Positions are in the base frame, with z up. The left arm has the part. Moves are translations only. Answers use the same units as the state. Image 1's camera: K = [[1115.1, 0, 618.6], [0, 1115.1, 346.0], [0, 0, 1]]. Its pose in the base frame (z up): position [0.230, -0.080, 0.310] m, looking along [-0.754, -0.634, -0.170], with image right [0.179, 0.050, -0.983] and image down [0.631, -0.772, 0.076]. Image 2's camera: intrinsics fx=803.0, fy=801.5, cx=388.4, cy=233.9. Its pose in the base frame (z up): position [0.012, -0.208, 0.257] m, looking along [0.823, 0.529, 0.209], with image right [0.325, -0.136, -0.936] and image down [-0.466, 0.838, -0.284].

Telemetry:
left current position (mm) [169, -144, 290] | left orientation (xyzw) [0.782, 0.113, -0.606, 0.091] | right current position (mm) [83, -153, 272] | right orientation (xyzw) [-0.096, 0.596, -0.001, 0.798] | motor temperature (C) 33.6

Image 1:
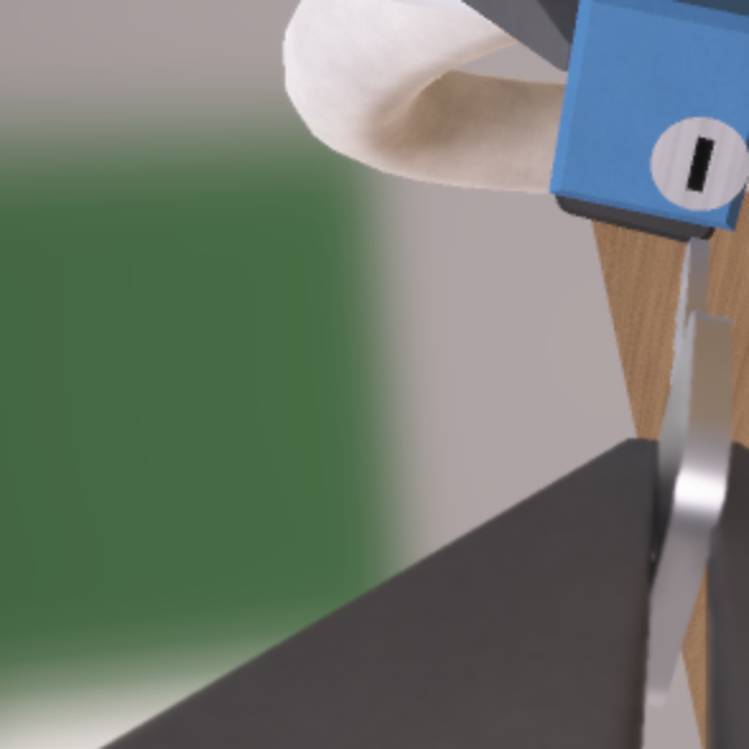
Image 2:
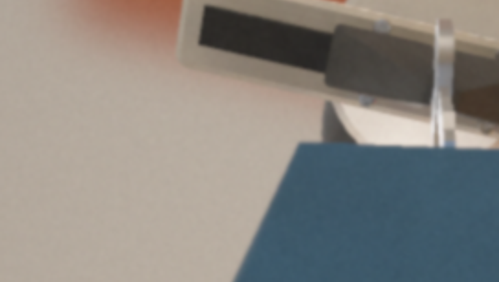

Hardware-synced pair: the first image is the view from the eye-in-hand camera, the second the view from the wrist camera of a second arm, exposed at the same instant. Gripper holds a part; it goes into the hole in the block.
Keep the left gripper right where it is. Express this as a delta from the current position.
[0, 0, 0]

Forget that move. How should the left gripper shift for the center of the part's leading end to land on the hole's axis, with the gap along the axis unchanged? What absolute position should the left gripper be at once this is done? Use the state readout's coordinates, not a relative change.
[169, -144, 290]
